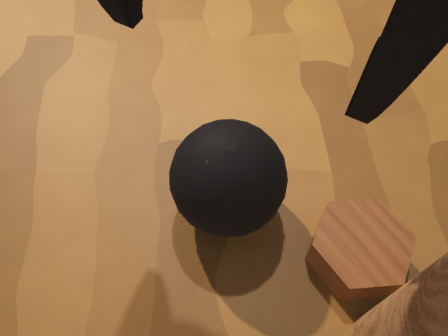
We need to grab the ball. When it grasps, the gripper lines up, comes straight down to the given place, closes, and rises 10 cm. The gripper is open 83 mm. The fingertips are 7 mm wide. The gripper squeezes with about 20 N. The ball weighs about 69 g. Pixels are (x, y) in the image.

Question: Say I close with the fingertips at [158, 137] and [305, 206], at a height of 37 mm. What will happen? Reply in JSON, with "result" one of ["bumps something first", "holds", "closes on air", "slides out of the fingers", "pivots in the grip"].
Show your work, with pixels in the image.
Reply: Way in: clear.
The fingers overlap it by 23 mm from their tips.
Width at the pads: 57 mm
Once gripped, the pads press on it about 10° from head-on.
Weight: about 69 g
Center of mass: [228, 178], 1 mm horizontally from the middle of where it's gripped
The pads can hold that.
Answer: {"result": "holds"}
